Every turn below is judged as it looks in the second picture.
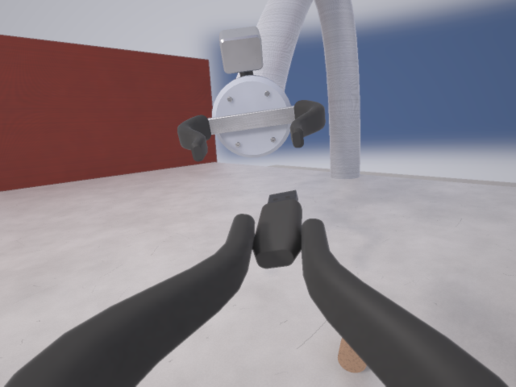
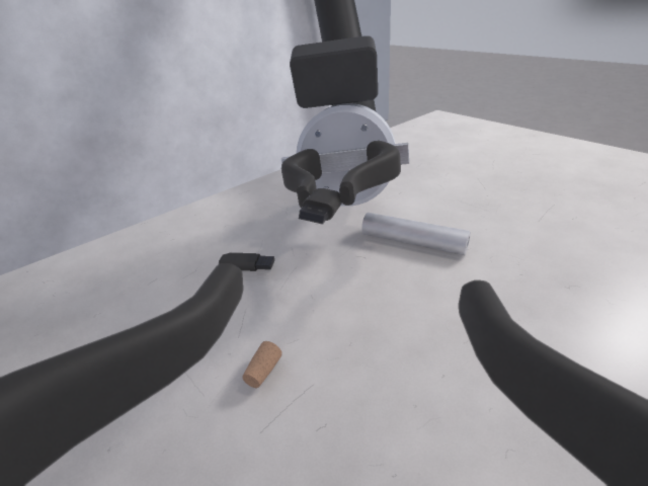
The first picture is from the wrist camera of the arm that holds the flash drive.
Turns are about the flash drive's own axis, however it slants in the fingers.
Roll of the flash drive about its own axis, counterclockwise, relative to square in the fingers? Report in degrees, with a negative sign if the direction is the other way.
-17
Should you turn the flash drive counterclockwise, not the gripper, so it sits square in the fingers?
Yes
